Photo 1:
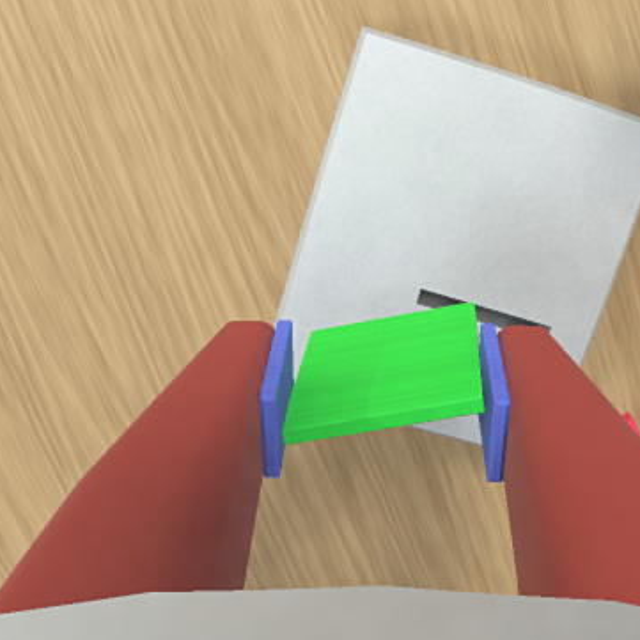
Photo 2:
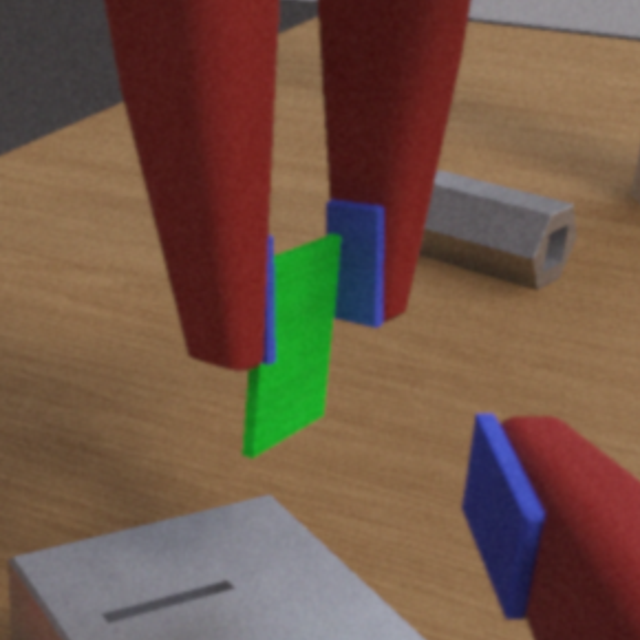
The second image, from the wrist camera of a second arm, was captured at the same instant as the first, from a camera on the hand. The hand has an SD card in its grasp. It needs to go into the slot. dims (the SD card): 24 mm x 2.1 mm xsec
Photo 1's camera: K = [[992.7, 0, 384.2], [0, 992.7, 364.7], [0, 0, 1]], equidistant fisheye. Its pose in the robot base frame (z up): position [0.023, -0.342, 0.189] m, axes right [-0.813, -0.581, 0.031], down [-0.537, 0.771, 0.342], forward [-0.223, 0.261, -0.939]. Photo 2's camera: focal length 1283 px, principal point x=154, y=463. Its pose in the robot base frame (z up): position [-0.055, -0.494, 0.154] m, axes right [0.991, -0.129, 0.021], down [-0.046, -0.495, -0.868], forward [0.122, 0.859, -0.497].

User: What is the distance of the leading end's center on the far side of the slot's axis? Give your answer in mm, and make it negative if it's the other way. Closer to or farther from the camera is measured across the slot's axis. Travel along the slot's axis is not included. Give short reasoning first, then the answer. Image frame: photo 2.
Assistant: Photo 2: leading end at x=284, y=435, slot at x=169, y=601
Photo 1: leading end at x=393, y=322, slot at x=484, y=315
Let g be the gap along the axis, d the offset away from photo 2's camera, and s the offset to the right in photo 2
s ≈ 17.9 mm
In photo 2 it looks 28.1 mm out along the axis: 0.81 g + 0.59 d - 0.03 s = 28.1
In photo 1 it looks -12.6 mm across the axis (right is positive): -0.95 d - 0.32 s = -12.6
Solving: g = 30.1 mm, d = 7.2 mm
Answer: 7.2
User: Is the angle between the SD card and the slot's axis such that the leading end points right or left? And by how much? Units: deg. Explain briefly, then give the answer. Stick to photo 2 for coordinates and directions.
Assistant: Leading end at x=284, y=435
30 mm back along its center line: x=299, y=260
If it were straight, that would be at x=298, y=266
The difference has a component of 1.8 px right
At about 6.42 px/mm, that's 1.8 / 6.42 = 0.3 mm
Its rear end leans asin(0.3 / 30) = 1° that way, so its leading end points left
Answer: left, 1°
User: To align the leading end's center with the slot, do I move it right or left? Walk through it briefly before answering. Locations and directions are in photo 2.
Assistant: Leading end at x=284, y=435, slot at x=169, y=601
Gap along the axis ≈ 30.1 mm
Pushed straight in, it lands at x=272, y=583
Its miss has a component of 101.8 px right
Scale that way ≈ 5.67 px/mm
Offset = 101.8 / 5.67 = 18.0 mm
Answer: left
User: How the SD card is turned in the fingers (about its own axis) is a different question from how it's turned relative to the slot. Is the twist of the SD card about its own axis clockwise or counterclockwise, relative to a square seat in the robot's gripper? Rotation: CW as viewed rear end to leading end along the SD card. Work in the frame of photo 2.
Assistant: counterclockwise
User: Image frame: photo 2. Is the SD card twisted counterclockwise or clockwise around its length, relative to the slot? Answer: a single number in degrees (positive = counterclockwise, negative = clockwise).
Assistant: 29
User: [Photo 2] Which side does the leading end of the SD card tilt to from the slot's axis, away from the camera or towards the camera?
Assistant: towards
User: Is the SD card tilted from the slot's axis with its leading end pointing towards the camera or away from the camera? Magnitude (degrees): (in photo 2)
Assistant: towards, 6°
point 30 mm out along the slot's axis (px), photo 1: x=509, y=374
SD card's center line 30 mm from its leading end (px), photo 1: x=382, y=414
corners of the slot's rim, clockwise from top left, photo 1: x=420, y=288, x=551, y=326, x=546, y=341, x=415, y=303
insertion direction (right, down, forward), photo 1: [-0.03, -0.34, 0.94]
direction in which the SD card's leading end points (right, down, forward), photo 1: [0.05, -0.40, 0.92]
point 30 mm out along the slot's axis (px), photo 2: x=174, y=451
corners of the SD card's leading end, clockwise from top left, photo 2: x=241, y=456, x=313, y=413, x=324, y=416, x=252, y=459
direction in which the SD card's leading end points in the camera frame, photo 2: [-0.04, 0.91, 0.41]
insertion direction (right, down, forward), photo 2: [-0.02, 0.87, 0.50]
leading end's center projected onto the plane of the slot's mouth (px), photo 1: x=386, y=270
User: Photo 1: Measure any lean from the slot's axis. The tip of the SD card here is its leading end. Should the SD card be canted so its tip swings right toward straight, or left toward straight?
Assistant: Left
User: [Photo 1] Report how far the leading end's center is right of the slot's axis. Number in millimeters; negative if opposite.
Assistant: -14.3
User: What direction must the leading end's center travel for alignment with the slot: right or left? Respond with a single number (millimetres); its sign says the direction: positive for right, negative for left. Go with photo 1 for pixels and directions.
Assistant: 14.3
